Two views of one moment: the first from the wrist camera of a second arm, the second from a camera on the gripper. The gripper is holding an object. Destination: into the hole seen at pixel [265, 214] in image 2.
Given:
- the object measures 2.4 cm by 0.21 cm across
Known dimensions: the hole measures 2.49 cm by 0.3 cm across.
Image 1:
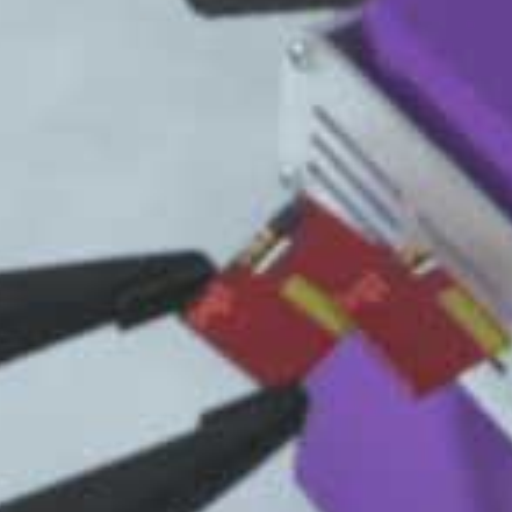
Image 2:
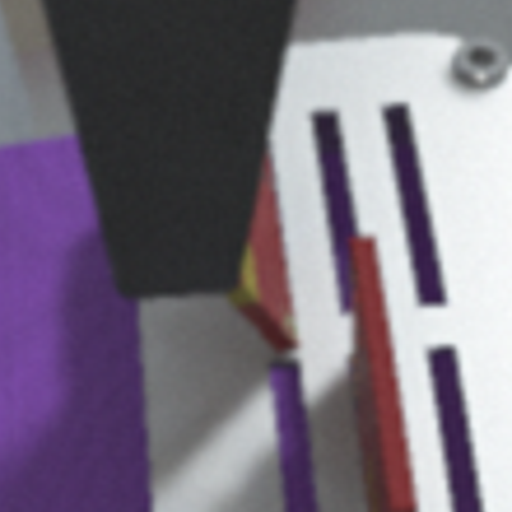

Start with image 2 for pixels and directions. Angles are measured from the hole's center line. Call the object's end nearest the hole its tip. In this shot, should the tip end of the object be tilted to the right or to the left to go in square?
It should be tilted to the left.
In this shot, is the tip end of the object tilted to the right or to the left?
It's tilted to the right.
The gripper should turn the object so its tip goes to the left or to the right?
So the tip goes to the left.
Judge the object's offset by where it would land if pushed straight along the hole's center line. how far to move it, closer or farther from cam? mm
farther, 4.2 mm
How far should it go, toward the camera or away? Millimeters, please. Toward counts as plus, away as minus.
-4.2 mm
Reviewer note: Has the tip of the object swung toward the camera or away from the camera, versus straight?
The tip has swung 11° away from the camera.
